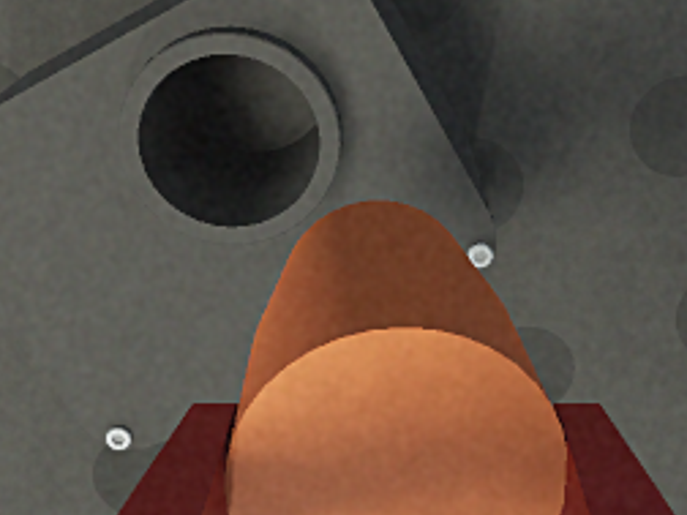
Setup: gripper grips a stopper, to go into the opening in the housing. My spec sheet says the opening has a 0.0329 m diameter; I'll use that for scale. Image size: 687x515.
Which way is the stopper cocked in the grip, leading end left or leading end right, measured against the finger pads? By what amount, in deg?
Left, 4 degrees
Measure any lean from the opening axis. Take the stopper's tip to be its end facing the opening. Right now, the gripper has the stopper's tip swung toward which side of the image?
Left
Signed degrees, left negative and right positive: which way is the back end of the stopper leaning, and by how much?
+2°
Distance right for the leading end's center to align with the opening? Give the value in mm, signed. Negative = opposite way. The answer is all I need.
-27
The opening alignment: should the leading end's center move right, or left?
Left
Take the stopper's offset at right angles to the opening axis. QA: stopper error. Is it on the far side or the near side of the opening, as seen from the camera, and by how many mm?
Far side, 2 mm
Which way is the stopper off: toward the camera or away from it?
Away from the camera, 2 mm.
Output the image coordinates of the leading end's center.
(376, 286)
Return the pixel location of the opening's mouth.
(229, 142)
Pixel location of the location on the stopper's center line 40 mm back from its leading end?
(394, 451)
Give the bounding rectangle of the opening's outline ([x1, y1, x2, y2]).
[138, 54, 319, 226]
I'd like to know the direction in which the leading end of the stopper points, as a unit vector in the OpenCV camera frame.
[-0.07, -0.30, 0.95]
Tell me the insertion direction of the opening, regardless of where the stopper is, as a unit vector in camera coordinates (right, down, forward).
[-0.03, -0.30, 0.95]
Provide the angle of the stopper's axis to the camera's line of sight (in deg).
26 degrees
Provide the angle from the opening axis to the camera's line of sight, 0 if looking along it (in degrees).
19 degrees
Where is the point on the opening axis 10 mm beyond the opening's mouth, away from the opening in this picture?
(221, 160)
